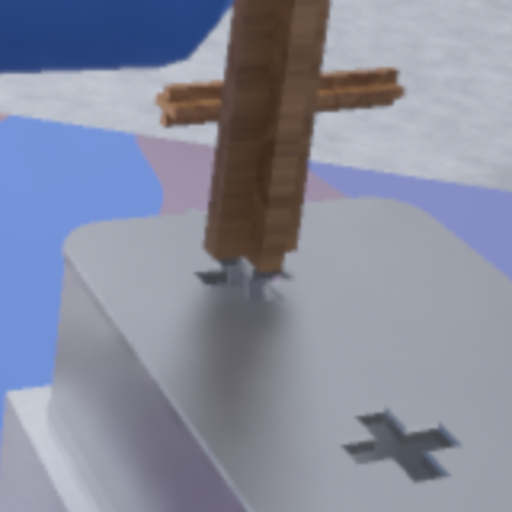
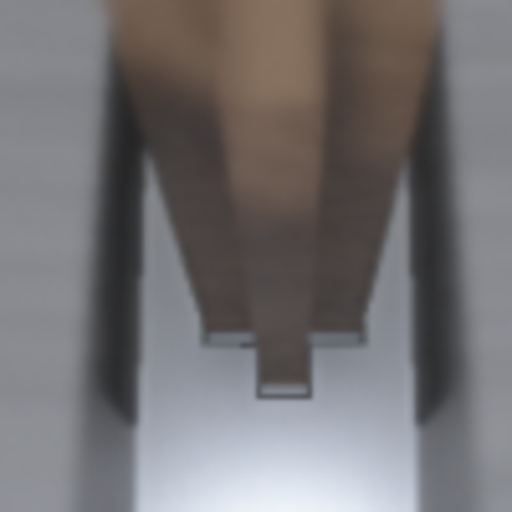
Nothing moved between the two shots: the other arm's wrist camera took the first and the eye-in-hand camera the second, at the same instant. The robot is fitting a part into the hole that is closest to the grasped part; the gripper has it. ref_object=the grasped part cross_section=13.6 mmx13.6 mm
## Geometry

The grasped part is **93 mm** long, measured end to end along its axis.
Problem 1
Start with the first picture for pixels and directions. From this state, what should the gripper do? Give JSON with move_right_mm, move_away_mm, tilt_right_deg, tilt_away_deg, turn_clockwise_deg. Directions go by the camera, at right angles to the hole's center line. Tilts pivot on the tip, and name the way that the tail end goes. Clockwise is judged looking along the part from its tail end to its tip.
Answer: {"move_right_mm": 0.0, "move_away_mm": 0.0, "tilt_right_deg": 0, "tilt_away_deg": 0, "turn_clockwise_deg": 0}
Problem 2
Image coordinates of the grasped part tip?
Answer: (250, 249)
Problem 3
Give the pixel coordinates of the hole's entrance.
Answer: (246, 275)
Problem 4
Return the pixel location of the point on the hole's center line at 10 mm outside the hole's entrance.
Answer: (255, 213)
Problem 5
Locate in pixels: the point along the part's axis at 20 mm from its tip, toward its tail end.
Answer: (266, 122)
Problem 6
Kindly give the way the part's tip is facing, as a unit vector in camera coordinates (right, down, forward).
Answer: [-0.12, 0.97, 0.22]
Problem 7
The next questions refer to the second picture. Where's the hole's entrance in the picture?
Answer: (284, 320)
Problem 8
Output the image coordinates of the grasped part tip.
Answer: (283, 313)
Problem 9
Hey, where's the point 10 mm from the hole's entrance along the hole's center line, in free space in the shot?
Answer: (283, 302)
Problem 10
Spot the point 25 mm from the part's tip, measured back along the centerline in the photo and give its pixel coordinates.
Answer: (281, 261)
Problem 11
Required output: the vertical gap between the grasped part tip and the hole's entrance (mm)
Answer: 4.2
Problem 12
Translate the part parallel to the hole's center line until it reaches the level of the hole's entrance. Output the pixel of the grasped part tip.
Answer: (283, 320)
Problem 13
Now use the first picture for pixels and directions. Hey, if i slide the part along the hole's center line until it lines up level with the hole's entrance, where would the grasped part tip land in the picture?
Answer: (246, 275)
